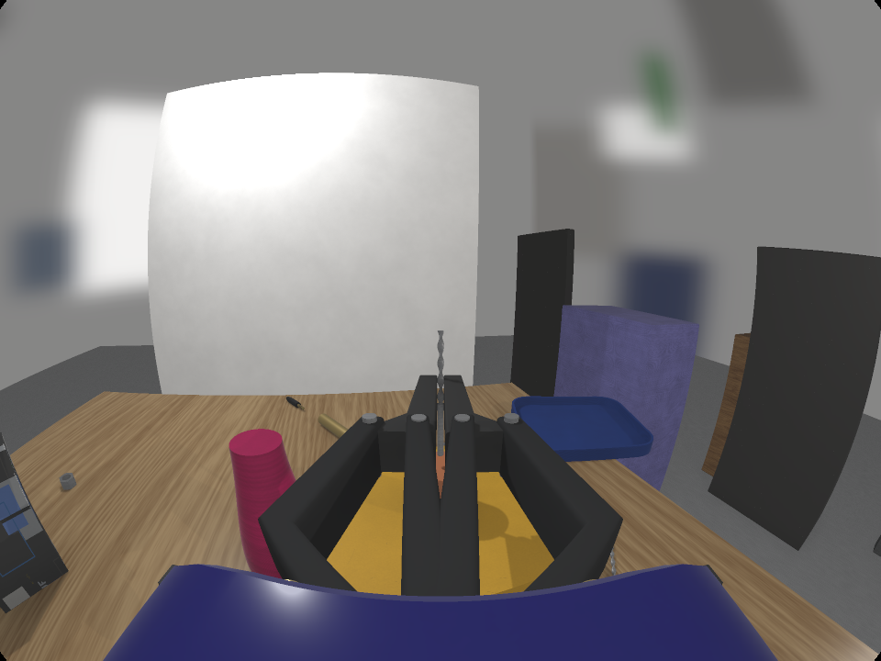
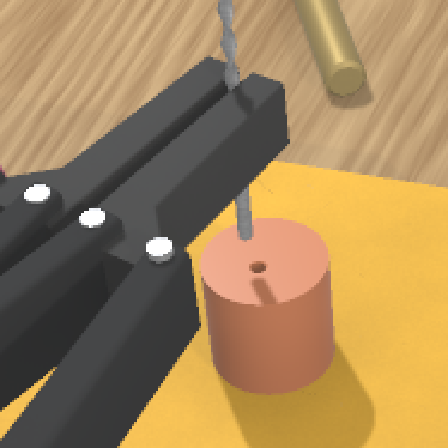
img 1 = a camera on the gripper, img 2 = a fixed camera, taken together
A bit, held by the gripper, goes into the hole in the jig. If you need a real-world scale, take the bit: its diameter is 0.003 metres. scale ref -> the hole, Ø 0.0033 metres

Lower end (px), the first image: (440, 455)
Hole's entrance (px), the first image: (444, 467)
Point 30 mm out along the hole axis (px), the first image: (446, 412)
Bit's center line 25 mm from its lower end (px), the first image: (440, 406)
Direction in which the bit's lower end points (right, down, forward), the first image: [0.00, 0.99, 0.14]
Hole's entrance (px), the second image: (258, 266)
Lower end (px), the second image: (245, 236)
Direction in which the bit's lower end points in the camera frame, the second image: [0.07, 0.74, 0.67]
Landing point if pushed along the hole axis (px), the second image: (248, 263)
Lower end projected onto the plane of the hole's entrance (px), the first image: (440, 467)
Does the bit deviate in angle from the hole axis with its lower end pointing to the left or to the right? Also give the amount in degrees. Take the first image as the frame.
1.0 degrees right
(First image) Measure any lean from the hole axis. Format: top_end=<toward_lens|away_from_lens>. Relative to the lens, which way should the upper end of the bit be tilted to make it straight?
top_end=toward_lens
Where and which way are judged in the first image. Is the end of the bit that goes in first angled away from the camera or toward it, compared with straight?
toward
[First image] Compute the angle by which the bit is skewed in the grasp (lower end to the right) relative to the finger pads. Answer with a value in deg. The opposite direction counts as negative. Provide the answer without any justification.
-0.2
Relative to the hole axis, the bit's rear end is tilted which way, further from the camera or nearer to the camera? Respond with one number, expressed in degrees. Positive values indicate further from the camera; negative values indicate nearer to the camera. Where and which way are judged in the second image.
2.4
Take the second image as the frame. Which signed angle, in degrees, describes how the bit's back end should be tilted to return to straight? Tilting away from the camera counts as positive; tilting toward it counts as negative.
-2.4°
